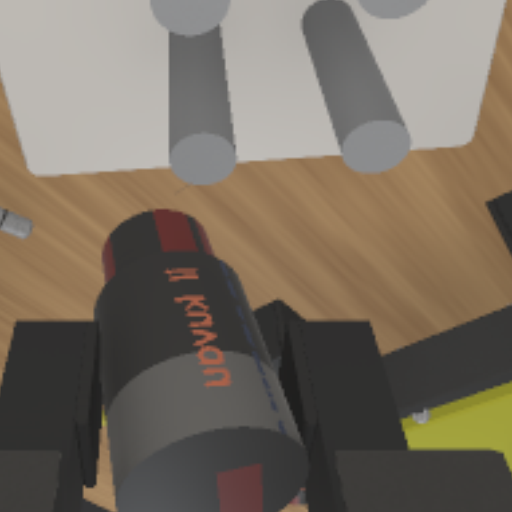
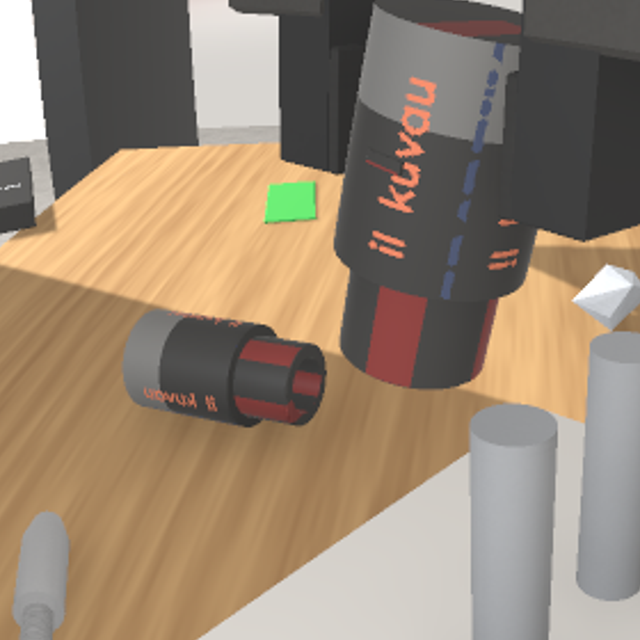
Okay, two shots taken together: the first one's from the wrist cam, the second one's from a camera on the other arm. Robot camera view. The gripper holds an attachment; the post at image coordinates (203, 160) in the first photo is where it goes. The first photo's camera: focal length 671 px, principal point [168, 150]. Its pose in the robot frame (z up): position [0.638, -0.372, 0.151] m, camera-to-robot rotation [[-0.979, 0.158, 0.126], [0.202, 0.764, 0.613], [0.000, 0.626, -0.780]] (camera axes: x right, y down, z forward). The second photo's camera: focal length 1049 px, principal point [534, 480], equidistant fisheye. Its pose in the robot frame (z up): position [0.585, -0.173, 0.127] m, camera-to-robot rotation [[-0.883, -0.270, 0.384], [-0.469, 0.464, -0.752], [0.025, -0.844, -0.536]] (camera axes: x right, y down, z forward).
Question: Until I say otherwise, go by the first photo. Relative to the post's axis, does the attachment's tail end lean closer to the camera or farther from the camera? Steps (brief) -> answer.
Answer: If it were straight, the attachment would be seen about 47° from end-on
It's seen about 42° from end-on
Its tail end leans 47 - 42 = 5° closer to the camera, so its leading end points farther from the camera
So: Closer
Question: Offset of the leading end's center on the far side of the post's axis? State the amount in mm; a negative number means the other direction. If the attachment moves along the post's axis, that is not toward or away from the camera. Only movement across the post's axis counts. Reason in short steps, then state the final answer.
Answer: The first photo: leading end at [155, 251], post at [203, 160]
The second photo: leading end at [411, 352], post at [513, 424]
Let g be the gap along the axis, d the offset away from the first photo's camera, and s the offset to the right in the first photo
s ≈ -9.3 mm
In the first photo it looks 16.5 mm out along the axis: 0.64 g + 0.77 d + 0.04 s = 16.5
In the second photo it looks 9.8 mm out along the axis: 0.87 g - 0.38 d - 0.31 s = 9.8
Solving: g = 12.9 mm, d = 11.2 mm
So: +11.2
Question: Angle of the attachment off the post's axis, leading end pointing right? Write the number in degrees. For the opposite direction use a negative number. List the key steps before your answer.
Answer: Leading end at [155, 251]
30 mm back along its center line: [188, 383]
If it were straight, that would be at [152, 398]
The difference has a component of 36.0 px right
At about 6.62 px/mm, that's 36.0 / 6.62 = 5.4 mm
Its tail end leans asin(5.4 / 30) = 10° that way, so its leading end points left
So: -10
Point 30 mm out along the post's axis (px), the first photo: [210, 282]
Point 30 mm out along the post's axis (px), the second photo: [517, 228]
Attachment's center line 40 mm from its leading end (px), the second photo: [469, 71]
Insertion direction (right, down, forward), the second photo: [-0.03, 0.84, 0.54]
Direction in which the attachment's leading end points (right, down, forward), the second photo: [-0.22, 0.80, 0.55]
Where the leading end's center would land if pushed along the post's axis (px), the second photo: [414, 433]
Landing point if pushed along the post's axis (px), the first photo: [156, 203]
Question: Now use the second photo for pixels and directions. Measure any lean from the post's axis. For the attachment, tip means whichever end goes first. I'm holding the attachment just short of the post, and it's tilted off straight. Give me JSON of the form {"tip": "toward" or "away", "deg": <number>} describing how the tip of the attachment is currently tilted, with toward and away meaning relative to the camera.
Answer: {"tip": "away", "deg": 3}
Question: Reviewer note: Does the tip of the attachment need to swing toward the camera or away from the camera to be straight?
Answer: The tip needs to swing 3° toward the camera.
